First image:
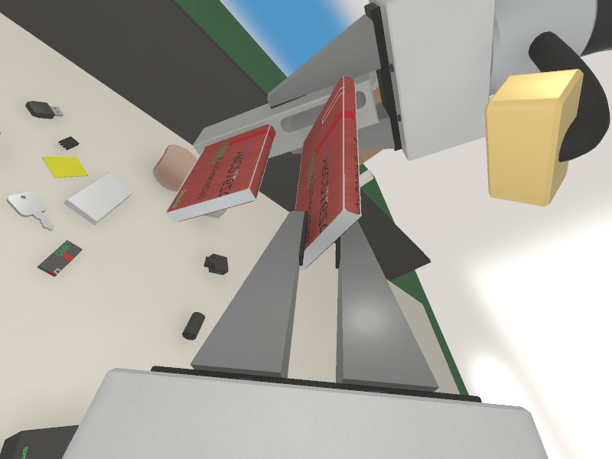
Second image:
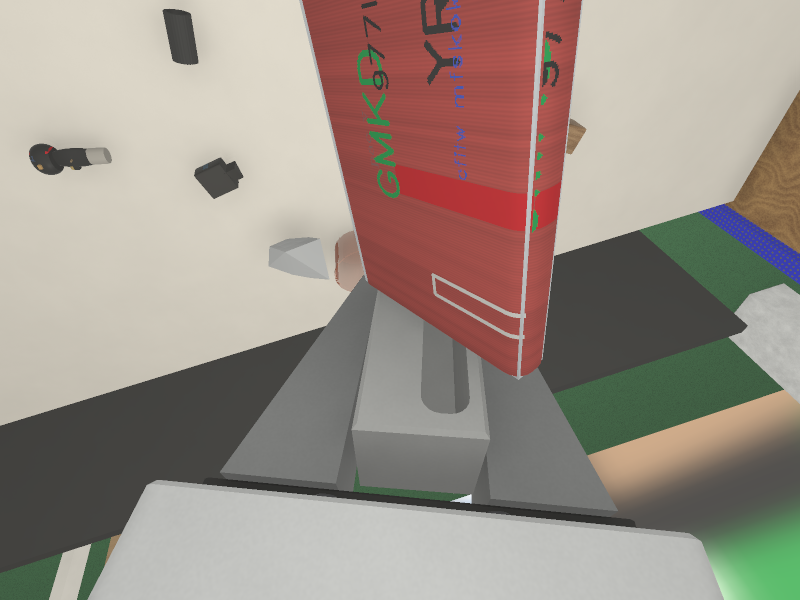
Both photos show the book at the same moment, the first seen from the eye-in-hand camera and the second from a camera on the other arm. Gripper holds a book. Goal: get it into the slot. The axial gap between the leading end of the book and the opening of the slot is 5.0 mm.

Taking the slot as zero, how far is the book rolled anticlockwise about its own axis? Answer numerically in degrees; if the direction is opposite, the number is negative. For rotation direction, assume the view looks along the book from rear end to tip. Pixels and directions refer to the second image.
+43
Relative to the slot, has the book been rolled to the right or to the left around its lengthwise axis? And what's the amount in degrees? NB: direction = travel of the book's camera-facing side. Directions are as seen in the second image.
Right, 43°
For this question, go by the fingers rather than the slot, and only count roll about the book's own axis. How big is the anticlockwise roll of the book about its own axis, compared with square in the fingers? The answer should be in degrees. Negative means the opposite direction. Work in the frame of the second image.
-25
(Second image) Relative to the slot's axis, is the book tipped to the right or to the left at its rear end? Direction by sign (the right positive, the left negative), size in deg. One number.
-9
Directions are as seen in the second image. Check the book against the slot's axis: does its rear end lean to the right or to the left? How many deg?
Left, 9°
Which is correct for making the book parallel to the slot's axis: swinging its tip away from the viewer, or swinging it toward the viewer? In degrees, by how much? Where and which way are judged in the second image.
Away, 3°
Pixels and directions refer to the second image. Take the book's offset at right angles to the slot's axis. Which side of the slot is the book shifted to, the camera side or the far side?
The camera side, 3.3 mm.
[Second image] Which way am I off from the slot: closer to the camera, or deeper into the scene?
Closer to the camera.
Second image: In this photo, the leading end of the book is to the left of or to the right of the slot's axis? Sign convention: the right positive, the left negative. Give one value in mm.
-1.3
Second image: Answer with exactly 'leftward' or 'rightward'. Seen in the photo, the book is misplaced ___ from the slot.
leftward
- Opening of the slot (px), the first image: (321, 113)
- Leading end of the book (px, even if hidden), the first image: (326, 116)
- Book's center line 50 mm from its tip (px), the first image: (323, 168)
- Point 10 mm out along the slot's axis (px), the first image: (321, 119)
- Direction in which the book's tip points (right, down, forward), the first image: [0.07, -0.82, 0.57]
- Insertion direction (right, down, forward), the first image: [0.07, -0.71, 0.70]
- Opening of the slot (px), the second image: (443, 319)
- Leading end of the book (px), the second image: (439, 313)
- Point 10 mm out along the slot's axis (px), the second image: (446, 292)
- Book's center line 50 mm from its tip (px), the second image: (418, 114)
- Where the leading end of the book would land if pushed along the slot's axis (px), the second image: (438, 326)
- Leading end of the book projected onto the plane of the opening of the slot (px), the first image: (326, 113)
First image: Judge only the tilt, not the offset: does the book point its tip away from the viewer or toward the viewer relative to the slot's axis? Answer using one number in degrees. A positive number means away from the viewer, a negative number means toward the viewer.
-10
